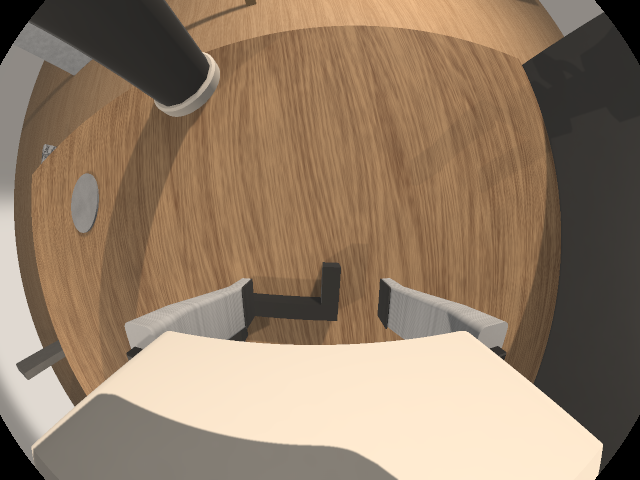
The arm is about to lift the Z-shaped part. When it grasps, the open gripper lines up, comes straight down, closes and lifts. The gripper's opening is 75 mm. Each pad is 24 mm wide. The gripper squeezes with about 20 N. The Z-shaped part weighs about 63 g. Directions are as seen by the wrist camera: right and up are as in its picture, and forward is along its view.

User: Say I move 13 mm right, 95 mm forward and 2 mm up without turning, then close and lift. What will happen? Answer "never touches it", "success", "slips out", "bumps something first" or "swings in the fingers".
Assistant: success

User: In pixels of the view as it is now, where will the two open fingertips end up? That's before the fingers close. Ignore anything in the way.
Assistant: [293, 272] and [367, 271]

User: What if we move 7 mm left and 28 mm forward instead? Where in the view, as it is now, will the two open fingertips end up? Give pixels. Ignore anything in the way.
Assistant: [255, 287] and [359, 288]

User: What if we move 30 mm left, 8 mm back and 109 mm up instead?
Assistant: [211, 124] and [328, 116]

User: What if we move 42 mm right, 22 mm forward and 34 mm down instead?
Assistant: [322, 336] and [420, 329]

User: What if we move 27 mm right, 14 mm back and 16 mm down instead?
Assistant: [296, 332] and [425, 325]
